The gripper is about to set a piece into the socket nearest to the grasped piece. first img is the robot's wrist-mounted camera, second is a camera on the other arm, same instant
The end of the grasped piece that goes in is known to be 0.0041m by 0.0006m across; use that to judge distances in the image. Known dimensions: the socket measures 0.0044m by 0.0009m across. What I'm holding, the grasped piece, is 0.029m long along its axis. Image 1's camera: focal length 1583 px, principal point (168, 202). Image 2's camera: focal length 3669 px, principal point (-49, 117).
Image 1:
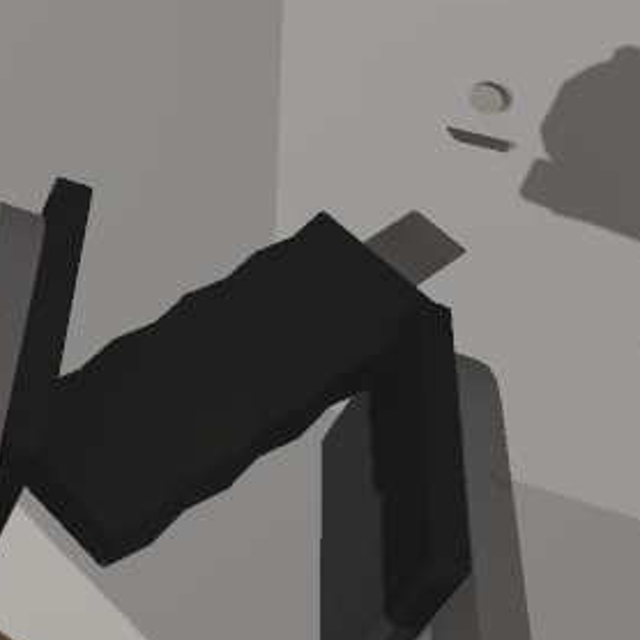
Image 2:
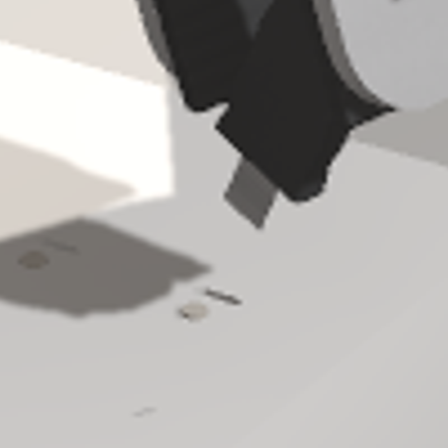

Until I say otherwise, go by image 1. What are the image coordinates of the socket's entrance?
(482, 140)
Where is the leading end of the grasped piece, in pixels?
(439, 233)
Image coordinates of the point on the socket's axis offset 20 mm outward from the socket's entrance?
(373, 360)
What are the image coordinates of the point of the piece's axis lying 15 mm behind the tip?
(256, 355)
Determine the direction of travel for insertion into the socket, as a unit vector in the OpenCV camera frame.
[0.41, -0.58, 0.70]
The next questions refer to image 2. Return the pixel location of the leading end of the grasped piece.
(244, 213)
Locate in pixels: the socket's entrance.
(218, 296)
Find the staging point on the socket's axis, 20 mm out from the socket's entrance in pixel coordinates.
(216, 55)
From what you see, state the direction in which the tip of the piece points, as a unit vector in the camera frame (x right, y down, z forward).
[-0.26, 0.72, 0.64]
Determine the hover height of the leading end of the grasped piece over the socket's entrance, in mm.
5.9
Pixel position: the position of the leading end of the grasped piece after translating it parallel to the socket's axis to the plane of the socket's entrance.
(244, 283)
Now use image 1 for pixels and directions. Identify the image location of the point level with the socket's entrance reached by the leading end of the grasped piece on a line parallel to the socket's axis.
(468, 174)
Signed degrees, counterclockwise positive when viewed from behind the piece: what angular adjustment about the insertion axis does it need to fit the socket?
+10
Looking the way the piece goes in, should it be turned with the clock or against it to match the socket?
Against it
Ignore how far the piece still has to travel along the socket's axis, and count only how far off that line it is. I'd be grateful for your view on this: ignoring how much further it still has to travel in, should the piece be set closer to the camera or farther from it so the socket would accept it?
closer
